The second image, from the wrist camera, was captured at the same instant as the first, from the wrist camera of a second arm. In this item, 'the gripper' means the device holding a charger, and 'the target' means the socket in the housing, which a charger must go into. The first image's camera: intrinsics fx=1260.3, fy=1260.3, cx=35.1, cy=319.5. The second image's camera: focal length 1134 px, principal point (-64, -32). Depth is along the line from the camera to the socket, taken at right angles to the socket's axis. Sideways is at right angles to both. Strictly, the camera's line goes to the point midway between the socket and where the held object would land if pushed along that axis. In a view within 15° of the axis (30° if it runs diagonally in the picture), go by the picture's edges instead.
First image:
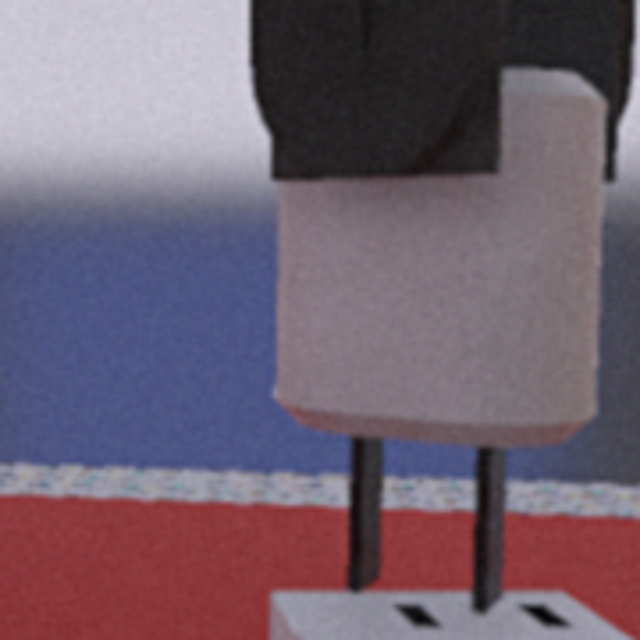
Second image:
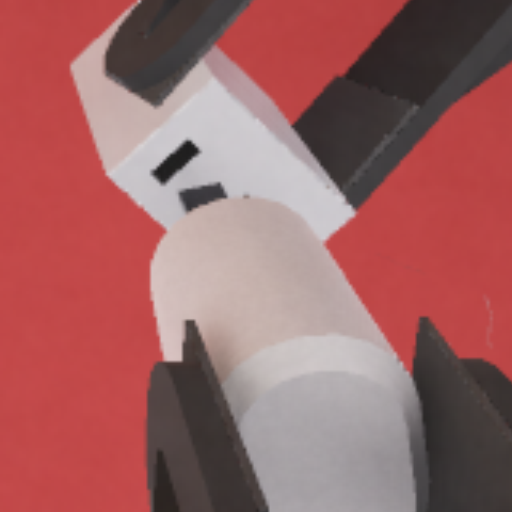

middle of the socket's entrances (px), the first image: (480, 614)
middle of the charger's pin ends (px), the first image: (424, 596)
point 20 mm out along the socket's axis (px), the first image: (485, 416)
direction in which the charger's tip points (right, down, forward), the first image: [0.00, 1.00, 0.07]
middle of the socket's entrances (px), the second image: (205, 189)
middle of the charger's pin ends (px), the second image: (205, 228)
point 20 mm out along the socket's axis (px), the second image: (241, 261)
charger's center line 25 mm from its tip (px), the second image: (252, 325)
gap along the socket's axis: 0.6 mm
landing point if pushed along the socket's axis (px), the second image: (204, 225)
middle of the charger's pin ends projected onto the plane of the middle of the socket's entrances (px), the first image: (424, 602)
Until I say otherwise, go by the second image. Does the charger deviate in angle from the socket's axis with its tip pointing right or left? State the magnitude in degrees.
0°
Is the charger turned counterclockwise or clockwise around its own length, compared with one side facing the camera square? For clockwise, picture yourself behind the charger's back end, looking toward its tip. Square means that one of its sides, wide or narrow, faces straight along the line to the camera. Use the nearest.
clockwise
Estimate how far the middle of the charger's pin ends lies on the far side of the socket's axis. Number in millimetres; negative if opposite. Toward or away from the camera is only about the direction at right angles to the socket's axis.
5.5
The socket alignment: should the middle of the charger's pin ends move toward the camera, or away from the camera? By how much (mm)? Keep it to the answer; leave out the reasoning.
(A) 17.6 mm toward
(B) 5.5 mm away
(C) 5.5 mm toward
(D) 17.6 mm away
C
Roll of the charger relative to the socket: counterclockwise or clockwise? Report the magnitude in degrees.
34° clockwise
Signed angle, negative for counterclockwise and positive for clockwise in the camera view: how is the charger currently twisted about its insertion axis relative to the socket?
34°
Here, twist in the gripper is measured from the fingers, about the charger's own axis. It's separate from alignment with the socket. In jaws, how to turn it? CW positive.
+12°
